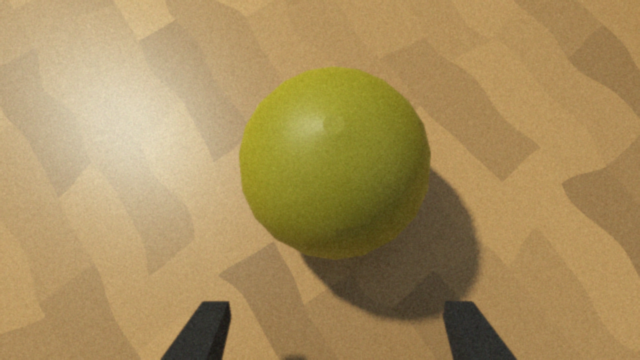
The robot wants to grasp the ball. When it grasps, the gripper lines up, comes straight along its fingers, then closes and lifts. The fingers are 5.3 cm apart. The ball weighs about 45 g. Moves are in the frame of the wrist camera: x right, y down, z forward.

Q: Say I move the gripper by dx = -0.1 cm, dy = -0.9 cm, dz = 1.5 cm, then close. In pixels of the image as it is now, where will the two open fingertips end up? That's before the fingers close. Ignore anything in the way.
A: (238, 261) and (425, 260)

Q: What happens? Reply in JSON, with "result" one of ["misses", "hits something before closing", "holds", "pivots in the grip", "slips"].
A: {"result": "slips"}

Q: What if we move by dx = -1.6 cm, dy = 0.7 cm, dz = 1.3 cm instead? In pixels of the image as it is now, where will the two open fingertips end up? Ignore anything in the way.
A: (182, 319) and (371, 319)

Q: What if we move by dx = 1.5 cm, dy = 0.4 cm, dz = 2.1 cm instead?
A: (295, 300) and (474, 300)
